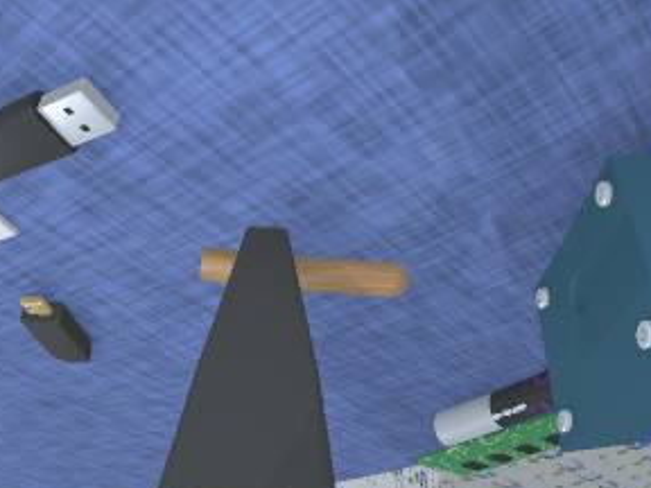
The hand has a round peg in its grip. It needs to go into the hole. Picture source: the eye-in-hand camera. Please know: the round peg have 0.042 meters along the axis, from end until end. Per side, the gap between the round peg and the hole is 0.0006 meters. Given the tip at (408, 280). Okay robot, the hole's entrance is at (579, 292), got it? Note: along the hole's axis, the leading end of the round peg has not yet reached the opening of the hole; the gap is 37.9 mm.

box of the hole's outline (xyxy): [571, 273, 587, 311]
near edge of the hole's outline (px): (587, 292)
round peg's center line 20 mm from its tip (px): (311, 274)
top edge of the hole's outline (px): (579, 273)
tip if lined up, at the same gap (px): (409, 295)
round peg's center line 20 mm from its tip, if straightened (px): (311, 277)
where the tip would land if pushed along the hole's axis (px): (576, 278)
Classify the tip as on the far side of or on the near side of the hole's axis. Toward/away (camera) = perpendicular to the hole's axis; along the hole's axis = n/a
far side
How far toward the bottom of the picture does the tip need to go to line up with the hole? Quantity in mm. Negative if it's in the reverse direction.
3.1
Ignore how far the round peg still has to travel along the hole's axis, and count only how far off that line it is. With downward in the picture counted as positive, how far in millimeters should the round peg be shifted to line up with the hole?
+3.1 mm
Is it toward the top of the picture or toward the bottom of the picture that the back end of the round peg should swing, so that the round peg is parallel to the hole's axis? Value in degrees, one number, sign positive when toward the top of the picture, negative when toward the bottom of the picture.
-2
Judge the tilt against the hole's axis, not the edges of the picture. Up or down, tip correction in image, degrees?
Up 2°
